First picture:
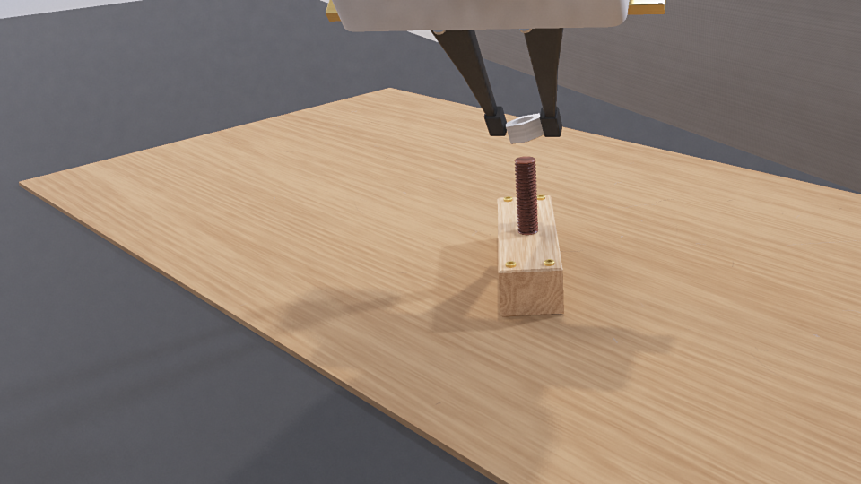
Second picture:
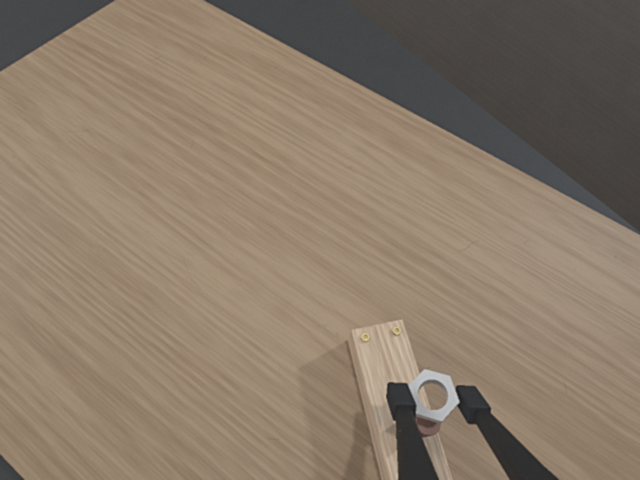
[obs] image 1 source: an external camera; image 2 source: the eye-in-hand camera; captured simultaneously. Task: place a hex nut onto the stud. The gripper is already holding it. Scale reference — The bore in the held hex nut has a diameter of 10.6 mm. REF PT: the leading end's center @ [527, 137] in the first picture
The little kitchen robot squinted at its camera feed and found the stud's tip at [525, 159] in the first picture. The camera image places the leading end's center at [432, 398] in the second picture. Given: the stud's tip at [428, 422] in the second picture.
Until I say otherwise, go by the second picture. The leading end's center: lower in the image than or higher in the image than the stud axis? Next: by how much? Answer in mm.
higher, 7.3 mm
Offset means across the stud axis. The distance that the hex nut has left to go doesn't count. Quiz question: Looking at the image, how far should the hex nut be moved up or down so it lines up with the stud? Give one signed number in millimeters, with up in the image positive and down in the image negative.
-7.3 mm
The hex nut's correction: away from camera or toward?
Toward the camera.
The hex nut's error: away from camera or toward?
Away from the camera.
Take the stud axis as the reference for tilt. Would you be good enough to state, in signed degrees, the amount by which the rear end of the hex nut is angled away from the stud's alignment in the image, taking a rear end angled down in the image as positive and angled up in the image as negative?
-6°
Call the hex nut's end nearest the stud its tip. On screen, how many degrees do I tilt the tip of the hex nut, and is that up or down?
6°, up
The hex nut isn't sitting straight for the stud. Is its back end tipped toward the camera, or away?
Toward
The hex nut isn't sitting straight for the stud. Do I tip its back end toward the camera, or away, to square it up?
Away
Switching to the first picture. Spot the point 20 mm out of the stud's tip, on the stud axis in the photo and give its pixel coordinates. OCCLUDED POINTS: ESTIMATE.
[523, 116]
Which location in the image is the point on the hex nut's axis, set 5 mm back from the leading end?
[524, 127]
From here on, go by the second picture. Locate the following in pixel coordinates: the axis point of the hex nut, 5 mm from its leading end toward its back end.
[432, 395]
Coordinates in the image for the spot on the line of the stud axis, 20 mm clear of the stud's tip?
[444, 417]
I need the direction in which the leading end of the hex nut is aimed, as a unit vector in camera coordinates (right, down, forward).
[0.19, 0.47, 0.86]
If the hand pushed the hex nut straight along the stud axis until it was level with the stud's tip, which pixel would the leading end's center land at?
[426, 400]
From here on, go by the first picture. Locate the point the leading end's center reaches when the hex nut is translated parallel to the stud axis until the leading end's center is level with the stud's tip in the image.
[528, 154]
